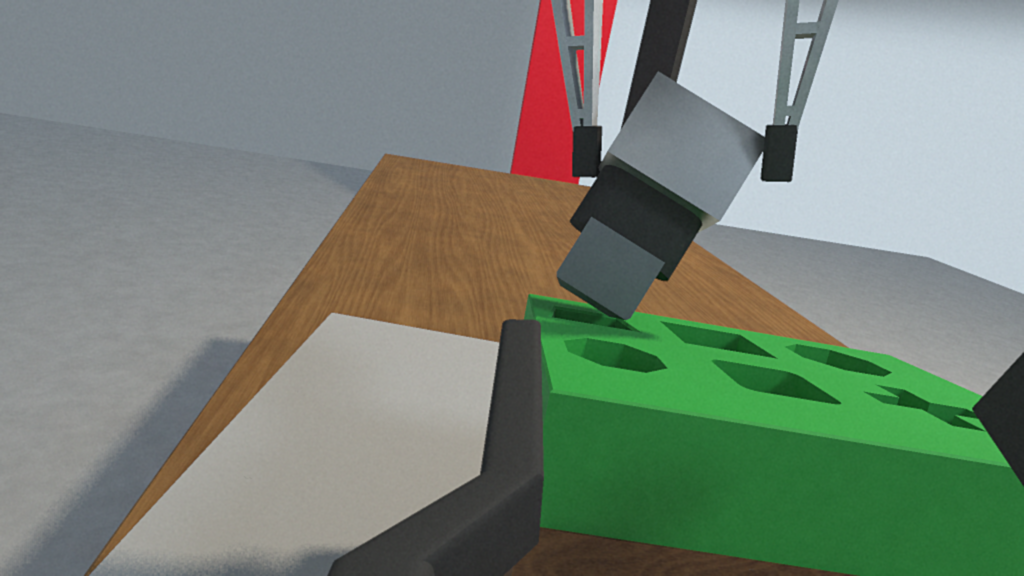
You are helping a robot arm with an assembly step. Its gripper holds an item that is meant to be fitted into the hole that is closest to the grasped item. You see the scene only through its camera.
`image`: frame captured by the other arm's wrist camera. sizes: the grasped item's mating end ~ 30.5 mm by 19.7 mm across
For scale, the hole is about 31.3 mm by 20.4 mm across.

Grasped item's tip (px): (587, 299)
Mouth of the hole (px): (590, 317)
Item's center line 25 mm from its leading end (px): (623, 242)
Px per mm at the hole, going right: 2.7
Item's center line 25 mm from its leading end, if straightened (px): (601, 232)
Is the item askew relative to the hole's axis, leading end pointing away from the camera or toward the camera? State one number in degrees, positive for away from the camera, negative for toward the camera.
-17
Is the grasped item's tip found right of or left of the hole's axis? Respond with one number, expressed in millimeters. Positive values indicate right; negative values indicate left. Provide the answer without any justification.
-2
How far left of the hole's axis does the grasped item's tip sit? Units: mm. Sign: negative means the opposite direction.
2
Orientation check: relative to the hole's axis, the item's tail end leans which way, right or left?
Right
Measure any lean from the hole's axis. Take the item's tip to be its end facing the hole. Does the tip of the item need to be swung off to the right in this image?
Yes.
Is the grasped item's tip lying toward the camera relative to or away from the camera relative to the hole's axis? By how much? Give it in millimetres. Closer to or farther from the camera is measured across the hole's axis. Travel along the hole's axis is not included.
Toward, 1 mm
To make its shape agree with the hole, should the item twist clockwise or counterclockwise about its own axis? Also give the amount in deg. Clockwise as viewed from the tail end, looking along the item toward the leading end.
Counterclockwise, 6 degrees
